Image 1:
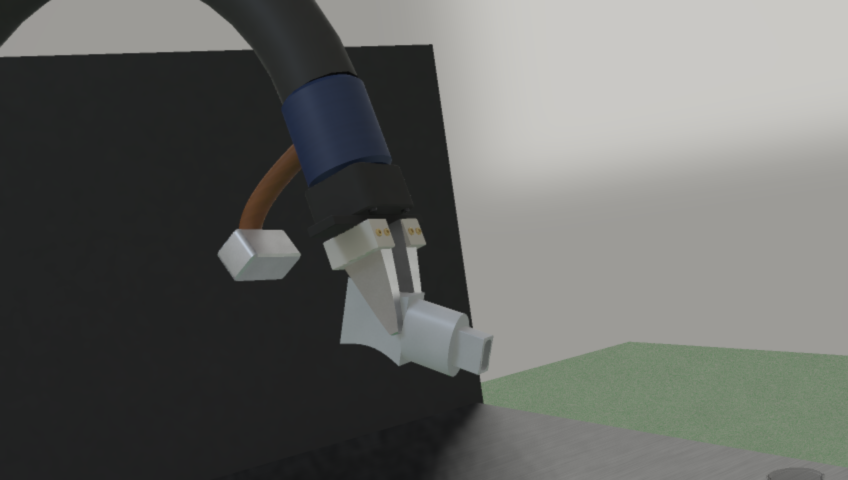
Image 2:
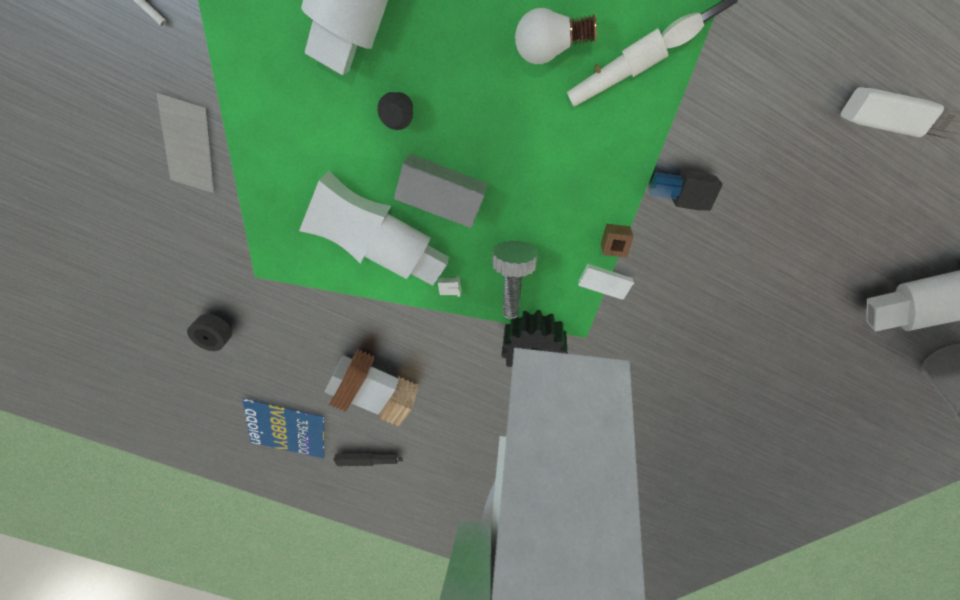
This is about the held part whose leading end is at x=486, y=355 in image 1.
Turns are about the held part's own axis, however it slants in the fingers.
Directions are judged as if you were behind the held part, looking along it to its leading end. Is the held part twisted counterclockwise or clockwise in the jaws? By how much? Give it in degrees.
clockwise, 5.2°
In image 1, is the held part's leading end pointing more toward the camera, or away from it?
toward
